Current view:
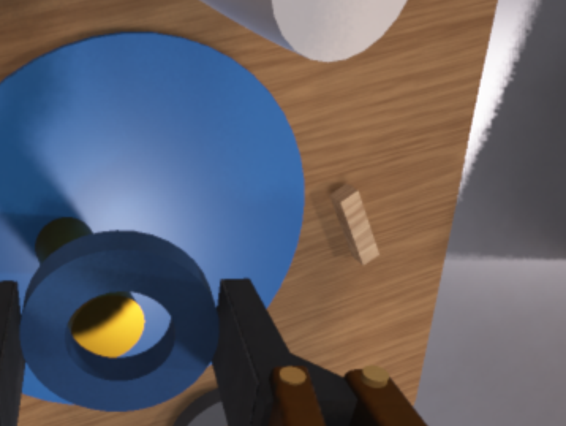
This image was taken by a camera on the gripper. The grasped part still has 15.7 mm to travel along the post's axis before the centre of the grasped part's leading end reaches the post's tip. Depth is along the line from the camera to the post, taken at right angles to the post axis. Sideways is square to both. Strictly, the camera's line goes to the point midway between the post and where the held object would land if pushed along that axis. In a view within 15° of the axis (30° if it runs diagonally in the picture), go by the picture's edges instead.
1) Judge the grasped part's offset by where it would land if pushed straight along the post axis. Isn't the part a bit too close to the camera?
Yes
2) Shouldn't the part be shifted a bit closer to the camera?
No
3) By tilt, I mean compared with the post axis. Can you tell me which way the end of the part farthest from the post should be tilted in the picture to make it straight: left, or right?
Right
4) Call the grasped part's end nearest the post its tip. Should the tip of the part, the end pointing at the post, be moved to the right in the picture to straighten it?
No
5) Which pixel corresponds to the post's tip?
[108, 328]
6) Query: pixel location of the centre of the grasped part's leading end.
[118, 315]
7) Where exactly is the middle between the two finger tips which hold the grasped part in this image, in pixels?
[119, 321]
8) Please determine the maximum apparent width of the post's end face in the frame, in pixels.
76 px
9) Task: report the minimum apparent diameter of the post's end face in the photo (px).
61 px
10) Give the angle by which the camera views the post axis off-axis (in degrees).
37°
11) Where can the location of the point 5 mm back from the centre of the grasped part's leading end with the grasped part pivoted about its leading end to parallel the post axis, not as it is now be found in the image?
[124, 326]
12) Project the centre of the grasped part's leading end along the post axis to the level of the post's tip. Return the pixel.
[101, 285]
